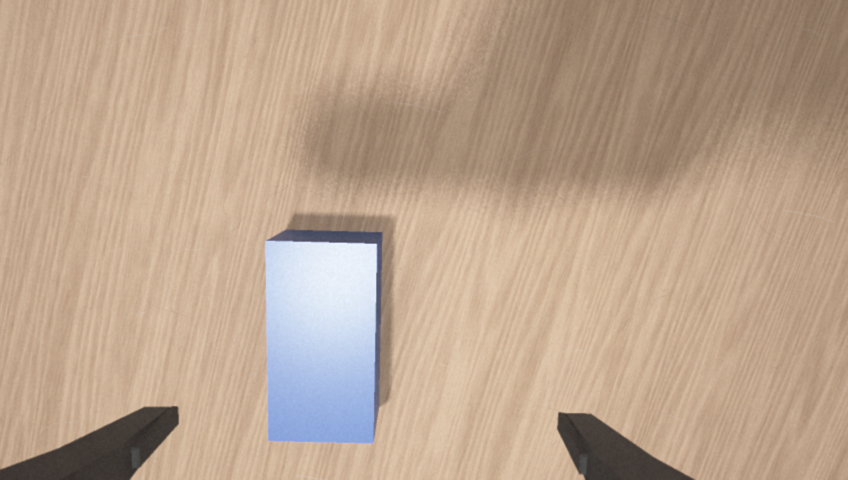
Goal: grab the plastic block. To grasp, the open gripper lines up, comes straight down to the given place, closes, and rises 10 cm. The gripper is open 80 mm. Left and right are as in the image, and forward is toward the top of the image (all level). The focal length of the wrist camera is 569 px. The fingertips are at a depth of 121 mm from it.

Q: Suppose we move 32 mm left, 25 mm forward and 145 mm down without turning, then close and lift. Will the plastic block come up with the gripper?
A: No.

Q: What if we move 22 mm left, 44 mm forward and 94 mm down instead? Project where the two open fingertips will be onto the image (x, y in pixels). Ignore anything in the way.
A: [219, 181] and [440, 185]

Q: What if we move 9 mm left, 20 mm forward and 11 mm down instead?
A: [154, 309] and [510, 315]
